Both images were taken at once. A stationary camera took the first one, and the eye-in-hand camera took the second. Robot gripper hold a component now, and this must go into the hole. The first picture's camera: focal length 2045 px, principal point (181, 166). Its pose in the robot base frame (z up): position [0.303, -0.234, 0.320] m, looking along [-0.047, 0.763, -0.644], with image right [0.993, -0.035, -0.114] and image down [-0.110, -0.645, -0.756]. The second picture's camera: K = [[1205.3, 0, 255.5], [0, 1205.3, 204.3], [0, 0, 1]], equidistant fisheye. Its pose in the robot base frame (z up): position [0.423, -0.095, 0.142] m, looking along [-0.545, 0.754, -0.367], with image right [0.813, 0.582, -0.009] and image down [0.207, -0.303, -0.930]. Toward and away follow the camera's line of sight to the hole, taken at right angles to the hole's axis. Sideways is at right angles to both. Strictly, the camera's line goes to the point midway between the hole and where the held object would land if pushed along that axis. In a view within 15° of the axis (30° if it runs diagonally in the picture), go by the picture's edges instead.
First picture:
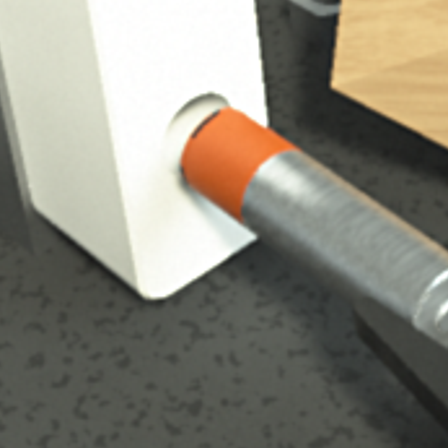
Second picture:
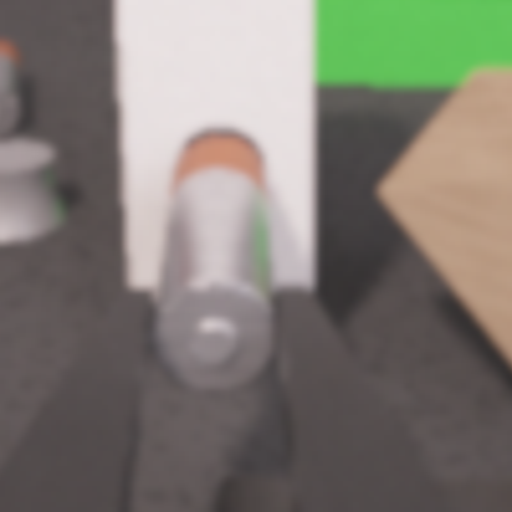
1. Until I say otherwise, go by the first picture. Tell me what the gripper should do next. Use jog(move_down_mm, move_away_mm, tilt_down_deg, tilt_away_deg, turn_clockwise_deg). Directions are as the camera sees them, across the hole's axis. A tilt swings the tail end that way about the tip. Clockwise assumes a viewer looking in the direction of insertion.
jog(-0.2, 0.0, 0, 0, 0)
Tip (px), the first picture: (214, 148)
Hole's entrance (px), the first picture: (197, 134)
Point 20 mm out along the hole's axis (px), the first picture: (262, 180)
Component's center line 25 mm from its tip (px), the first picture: (298, 207)
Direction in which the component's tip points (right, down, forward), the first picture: [-0.62, -0.45, 0.64]
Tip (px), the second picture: (219, 180)
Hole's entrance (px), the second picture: (220, 169)
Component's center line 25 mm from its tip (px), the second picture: (217, 231)
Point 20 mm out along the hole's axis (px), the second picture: (219, 207)
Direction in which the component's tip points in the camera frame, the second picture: [-0.02, -0.37, 0.93]
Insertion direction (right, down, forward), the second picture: [-0.02, -0.37, 0.93]
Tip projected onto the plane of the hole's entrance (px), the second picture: (219, 170)
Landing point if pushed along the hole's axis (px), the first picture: (196, 135)
